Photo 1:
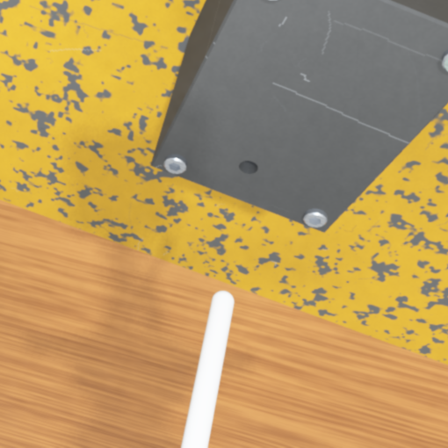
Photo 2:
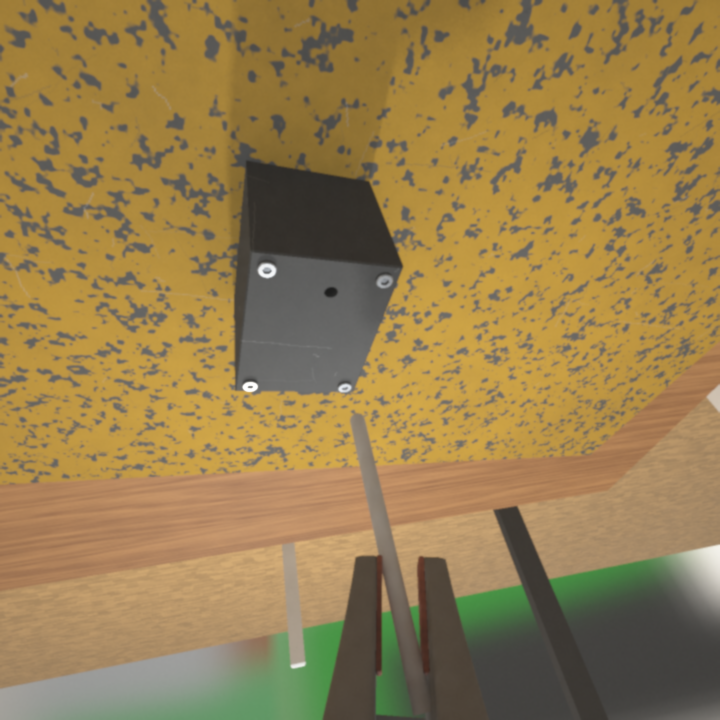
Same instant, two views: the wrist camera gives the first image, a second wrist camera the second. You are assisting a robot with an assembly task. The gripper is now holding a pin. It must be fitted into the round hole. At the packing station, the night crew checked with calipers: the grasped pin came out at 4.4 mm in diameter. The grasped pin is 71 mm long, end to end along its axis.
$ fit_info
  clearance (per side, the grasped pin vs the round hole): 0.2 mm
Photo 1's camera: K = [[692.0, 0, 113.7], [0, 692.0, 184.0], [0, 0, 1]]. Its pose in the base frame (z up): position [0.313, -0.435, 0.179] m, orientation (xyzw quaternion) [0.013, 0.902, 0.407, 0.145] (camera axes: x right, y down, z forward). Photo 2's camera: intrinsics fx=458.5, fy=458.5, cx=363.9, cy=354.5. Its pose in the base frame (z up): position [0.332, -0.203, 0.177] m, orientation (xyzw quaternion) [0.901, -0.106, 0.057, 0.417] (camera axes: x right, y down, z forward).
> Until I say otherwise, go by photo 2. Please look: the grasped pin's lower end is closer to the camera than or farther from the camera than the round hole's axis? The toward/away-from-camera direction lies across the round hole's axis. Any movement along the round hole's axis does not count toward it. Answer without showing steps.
Farther
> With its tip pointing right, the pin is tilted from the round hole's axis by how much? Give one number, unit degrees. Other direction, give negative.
0
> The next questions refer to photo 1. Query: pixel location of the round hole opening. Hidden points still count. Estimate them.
[248, 167]
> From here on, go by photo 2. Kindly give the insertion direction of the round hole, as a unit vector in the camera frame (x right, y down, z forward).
[-0.19, -0.74, 0.65]
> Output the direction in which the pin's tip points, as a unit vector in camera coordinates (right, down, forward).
[-0.20, -0.77, 0.61]
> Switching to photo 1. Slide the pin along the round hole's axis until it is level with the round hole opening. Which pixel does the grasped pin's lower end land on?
[252, 140]
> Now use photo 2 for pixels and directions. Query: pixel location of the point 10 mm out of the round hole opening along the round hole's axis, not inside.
[335, 312]
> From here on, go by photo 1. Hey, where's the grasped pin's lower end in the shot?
[224, 292]
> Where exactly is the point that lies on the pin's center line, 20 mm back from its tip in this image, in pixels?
[207, 382]
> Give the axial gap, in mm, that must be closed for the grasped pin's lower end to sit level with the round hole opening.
44.0 mm
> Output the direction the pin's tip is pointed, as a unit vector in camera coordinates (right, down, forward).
[0.26, -0.70, 0.66]
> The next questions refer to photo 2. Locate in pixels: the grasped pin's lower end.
[356, 414]
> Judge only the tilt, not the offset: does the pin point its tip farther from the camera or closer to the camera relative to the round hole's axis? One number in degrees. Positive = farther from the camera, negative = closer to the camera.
-3
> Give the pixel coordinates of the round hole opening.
[331, 292]
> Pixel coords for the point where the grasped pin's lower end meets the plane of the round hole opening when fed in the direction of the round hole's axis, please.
[334, 312]
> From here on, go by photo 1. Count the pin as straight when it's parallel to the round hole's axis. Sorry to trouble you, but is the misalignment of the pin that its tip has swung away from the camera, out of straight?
Yes
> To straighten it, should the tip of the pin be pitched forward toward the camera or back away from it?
The tip should be pitched forward toward the camera.
